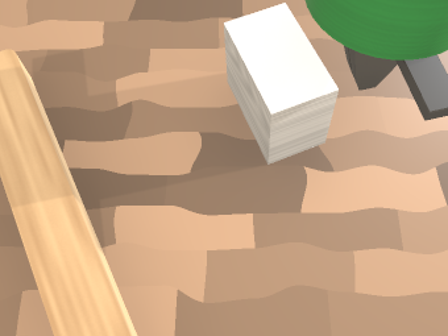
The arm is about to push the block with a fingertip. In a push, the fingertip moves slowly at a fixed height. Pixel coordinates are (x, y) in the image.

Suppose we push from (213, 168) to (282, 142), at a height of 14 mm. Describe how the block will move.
It slides, and turns counterclockwise by about 30° (seen from above).
